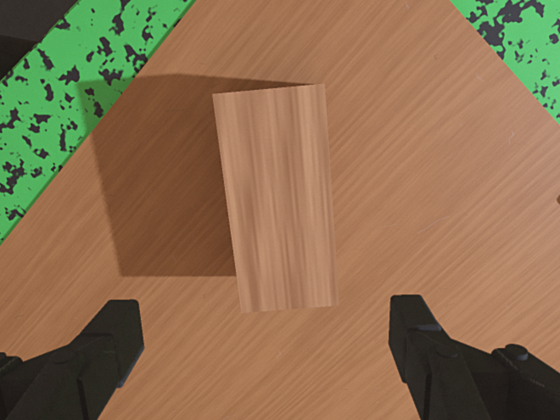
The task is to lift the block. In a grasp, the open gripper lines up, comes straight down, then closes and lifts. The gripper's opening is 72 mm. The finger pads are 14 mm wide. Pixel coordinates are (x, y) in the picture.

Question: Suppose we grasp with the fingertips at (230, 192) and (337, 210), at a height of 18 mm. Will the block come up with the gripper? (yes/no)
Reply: yes
